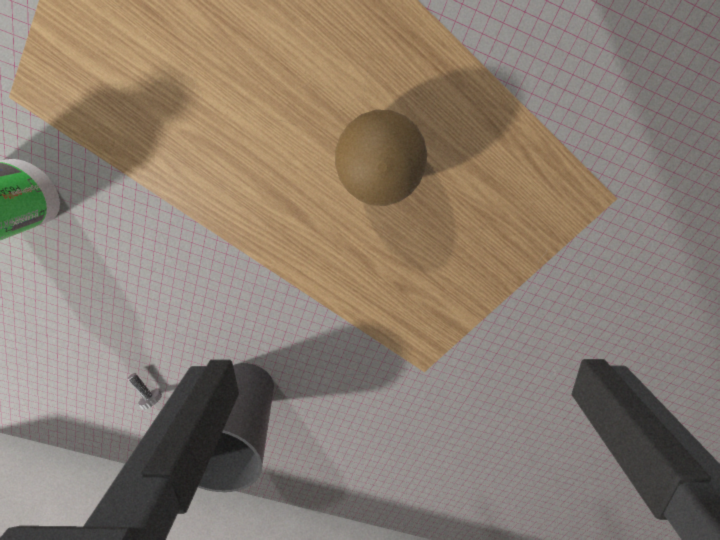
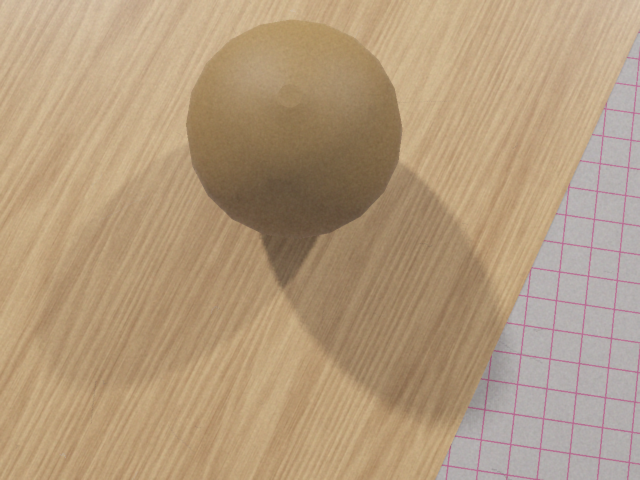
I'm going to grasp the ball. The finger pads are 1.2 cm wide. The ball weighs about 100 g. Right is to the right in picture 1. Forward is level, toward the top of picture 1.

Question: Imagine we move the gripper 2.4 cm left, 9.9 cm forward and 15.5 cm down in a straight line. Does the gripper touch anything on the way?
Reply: No.
